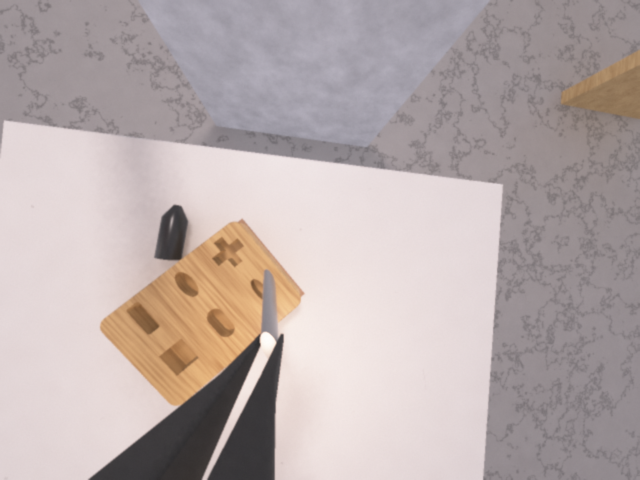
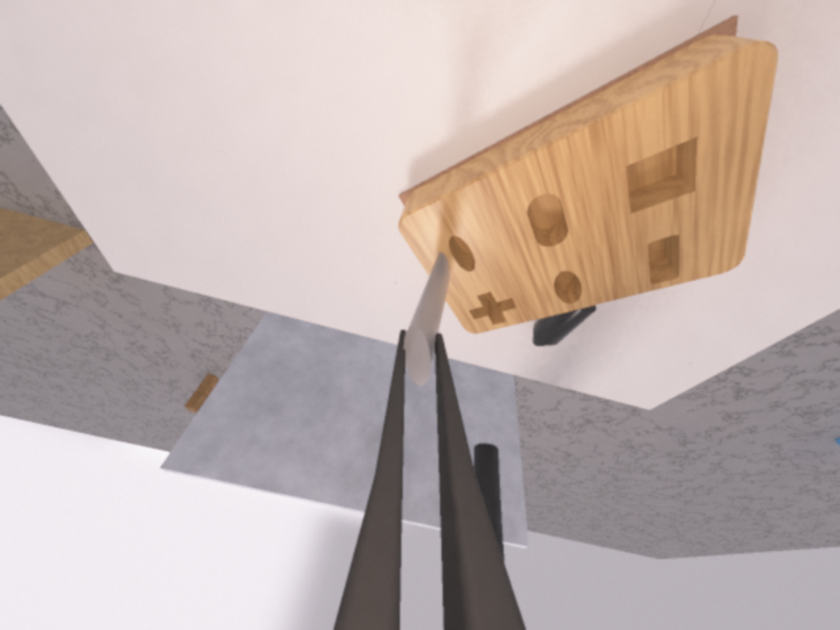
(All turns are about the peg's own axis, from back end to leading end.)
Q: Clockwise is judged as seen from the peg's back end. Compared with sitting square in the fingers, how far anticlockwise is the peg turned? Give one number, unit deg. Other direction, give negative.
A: 14

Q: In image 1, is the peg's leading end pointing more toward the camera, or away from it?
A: away
